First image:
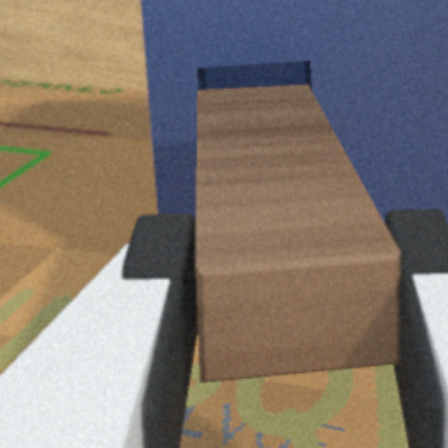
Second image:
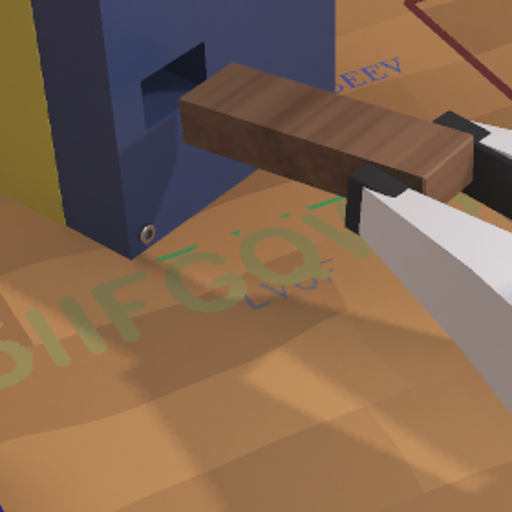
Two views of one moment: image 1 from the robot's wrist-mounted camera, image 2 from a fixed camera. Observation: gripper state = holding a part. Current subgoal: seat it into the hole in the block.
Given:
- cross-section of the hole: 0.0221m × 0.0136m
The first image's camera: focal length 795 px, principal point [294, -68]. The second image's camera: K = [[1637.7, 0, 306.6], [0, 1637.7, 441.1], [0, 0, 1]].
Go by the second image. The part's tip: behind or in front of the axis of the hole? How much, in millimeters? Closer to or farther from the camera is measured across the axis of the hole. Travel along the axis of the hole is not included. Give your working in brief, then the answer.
The second image: leading end at [206, 101], hole at [175, 85]
The first image: leading end at [253, 118], hole at [255, 97]
Let g be the gap along the axis, d the offset away from the second image's camera, and s the offset downward in the second image
s ≈ 0.4 mm
In the second image it looks 8.2 mm out along the axis: 0.8 g + 0.6 d = 8.2
In the first image it looks -0.5 mm across the axis (right is positive): 0.76 d - 0.65 s = -0.5
Solving: g = 10.5 mm, d = -0.3 mm
So: 0.3 mm in front

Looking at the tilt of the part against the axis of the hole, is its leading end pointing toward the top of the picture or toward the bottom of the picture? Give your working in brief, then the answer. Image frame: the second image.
Leading end at [206, 101]
50 mm back along its center line: [382, 158]
If it were straight, that would be at [373, 179]
The difference has a component of 23.1 px toward the top of the picture
At about 4.57 px/mm, that's 23.1 / 4.57 = 5.1 mm
Its rear end leans asin(5.1 / 50) = 6° that way, so its leading end points toward the bottom of the picture
So: down

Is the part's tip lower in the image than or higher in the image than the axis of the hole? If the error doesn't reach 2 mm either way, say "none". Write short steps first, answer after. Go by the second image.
Leading end at [206, 101], hole at [175, 85]
Gap along the axis ≈ 10.5 mm
Pushed straight in, it lands at [173, 86]
Its miss has a component of 1.8 px toward the bottom of the picture
Scale that way ≈ 4.24 px/mm
Offset = 1.8 / 4.24 = 0.4 mm
So: none
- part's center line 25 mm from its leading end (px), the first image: [265, 166]
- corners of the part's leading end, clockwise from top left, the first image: [200, 92], [304, 87], [305, 143], [201, 149]
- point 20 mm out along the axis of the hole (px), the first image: [256, 137]
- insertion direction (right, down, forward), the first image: [-0.06, -0.14, 0.99]
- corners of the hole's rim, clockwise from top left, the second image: [140, 81], [204, 40], [207, 89], [145, 130]
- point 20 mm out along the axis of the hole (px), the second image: [238, 114]
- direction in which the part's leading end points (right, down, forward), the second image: [-0.81, -0.35, 0.47]
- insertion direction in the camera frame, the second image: [-0.77, -0.44, 0.46]
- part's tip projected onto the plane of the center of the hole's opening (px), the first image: [253, 98]
